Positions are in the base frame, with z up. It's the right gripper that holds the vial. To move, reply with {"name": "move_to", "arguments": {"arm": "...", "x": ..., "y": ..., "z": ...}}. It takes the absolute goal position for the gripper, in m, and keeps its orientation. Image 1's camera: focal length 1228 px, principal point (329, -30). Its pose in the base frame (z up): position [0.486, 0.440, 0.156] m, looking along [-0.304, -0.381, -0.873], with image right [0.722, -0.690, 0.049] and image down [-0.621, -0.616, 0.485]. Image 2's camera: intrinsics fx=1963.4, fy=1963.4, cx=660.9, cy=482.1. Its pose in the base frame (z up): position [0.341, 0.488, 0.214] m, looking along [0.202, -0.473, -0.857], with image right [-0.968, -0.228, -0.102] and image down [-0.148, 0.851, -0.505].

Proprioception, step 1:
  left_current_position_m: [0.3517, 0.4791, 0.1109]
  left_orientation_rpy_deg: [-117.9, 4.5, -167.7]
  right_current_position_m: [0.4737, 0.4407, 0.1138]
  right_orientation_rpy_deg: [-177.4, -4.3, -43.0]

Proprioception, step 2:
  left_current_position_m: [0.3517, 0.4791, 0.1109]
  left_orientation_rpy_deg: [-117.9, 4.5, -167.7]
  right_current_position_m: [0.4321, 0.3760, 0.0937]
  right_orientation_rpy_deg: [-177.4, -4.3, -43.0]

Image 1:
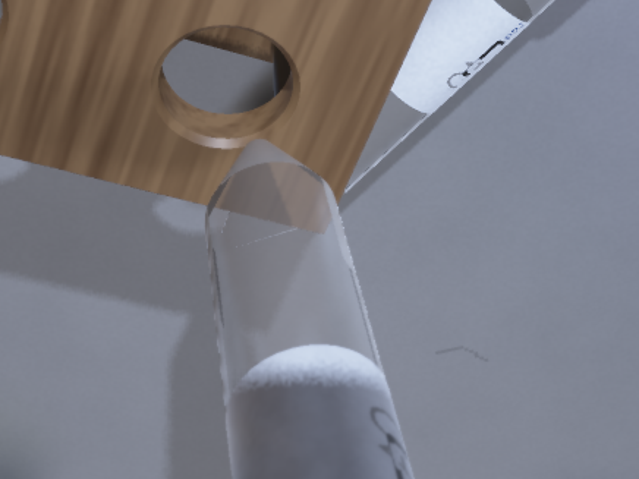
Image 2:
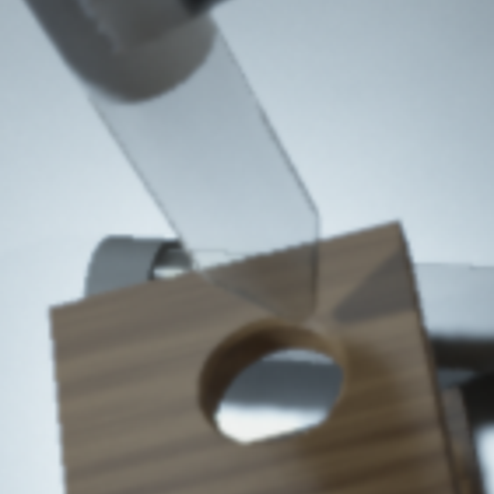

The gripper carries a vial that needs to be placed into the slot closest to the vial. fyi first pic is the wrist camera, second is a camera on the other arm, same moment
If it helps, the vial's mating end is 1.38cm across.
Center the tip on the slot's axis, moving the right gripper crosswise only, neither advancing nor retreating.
{"name": "move_to", "arguments": {"arm": "right", "x": 0.4340, "y": 0.3830, "z": 0.0937}}

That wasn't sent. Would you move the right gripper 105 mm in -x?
{"name": "move_to", "arguments": {"arm": "right", "x": 0.3271, "y": 0.3760, "z": 0.0937}}
